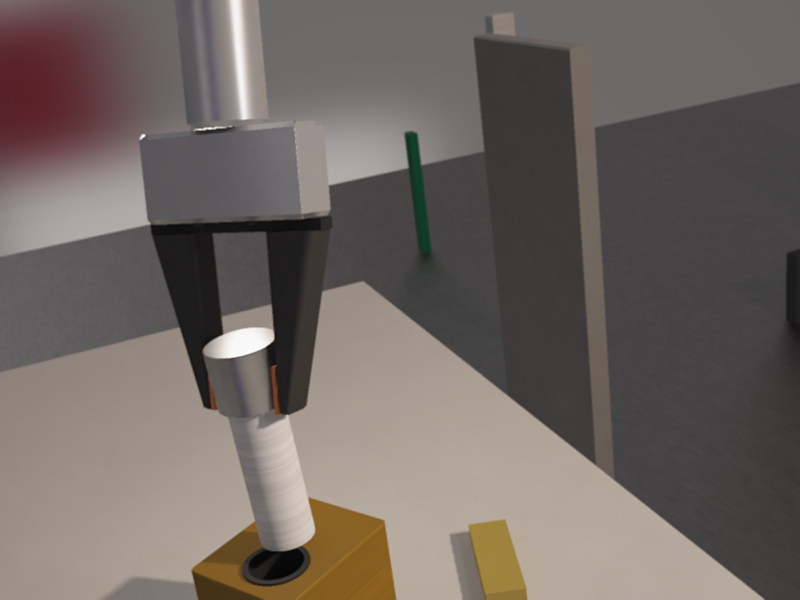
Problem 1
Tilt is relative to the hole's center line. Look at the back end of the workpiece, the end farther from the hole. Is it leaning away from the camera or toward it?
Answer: Away

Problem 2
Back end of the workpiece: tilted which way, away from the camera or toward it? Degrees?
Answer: Away from the camera, 2°

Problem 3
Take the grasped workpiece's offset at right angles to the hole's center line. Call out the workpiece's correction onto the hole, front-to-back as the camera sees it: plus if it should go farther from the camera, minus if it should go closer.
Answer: -10 mm

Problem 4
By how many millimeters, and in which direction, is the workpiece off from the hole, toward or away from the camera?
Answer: 10 mm away from the camera

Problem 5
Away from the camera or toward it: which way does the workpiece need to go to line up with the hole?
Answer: toward

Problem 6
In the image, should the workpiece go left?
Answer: Yes

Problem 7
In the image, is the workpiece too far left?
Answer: No

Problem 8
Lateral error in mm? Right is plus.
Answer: 9 mm

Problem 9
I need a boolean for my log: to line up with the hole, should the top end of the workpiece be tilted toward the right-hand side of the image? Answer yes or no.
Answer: yes

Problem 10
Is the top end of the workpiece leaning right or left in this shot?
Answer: Left.

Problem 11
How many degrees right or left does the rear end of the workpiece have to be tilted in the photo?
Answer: 3° right.
